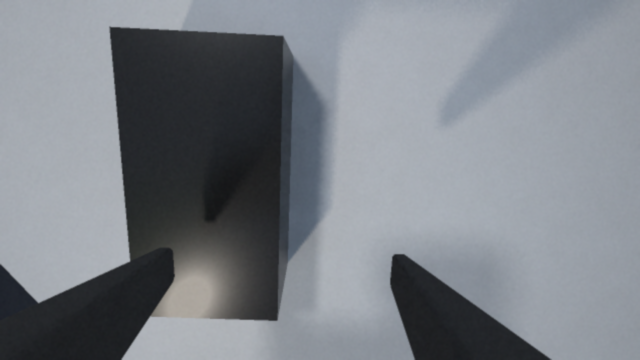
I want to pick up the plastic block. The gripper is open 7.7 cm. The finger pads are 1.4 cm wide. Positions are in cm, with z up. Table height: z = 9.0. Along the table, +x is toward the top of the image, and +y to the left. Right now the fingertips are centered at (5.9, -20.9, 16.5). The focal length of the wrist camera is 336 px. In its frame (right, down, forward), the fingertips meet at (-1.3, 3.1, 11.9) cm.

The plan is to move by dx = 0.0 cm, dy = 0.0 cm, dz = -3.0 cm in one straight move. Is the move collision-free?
No

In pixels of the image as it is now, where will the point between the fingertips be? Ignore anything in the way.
(289, 234)

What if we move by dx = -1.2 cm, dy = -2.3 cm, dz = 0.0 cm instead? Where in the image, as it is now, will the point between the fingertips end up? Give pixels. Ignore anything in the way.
(348, 295)

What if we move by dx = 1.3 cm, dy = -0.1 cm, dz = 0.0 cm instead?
(285, 231)
